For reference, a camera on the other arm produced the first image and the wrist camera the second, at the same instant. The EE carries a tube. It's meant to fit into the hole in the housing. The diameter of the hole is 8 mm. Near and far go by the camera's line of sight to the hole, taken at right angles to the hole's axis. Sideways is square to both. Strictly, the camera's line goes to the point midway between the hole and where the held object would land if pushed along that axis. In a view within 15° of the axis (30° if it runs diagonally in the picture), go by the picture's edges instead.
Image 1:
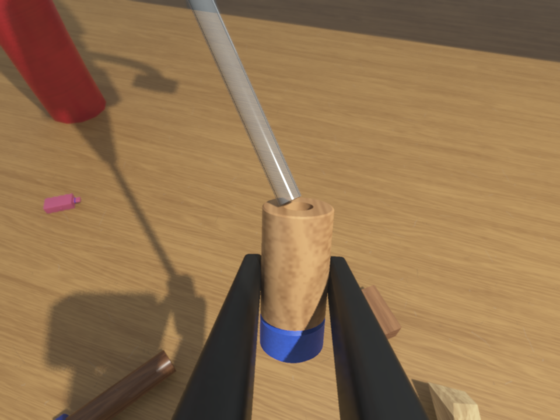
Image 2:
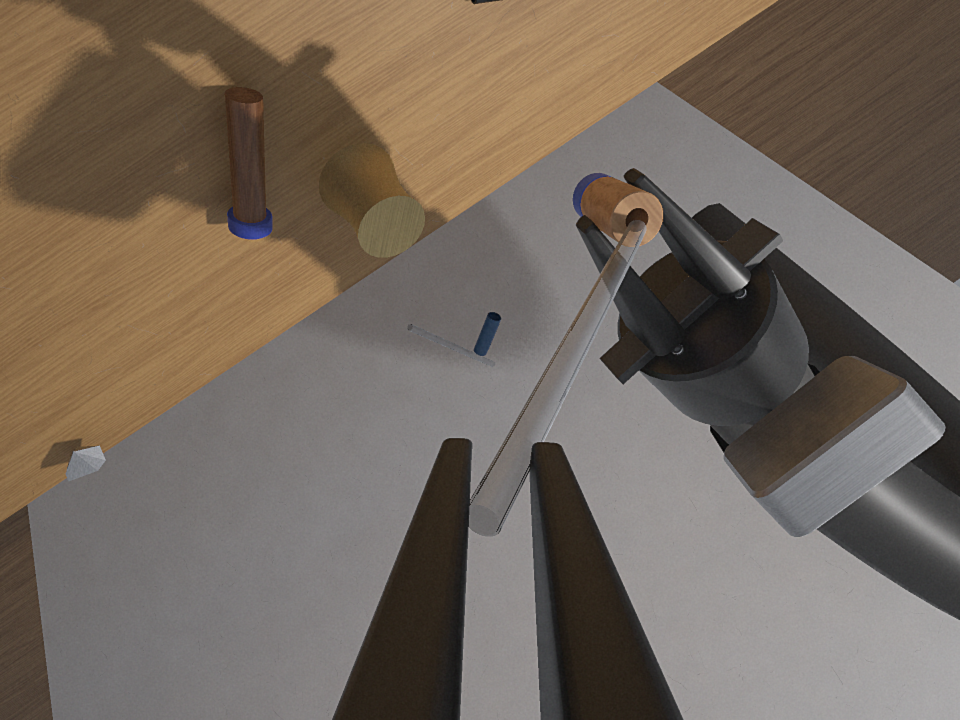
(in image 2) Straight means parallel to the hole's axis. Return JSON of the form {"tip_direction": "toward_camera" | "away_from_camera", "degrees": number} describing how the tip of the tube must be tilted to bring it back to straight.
{"tip_direction": "toward_camera", "degrees": 26}

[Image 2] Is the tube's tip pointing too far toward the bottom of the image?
No

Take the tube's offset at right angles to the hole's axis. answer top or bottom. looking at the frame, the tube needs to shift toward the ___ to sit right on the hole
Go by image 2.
top

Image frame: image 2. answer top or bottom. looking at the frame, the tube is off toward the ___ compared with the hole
bottom
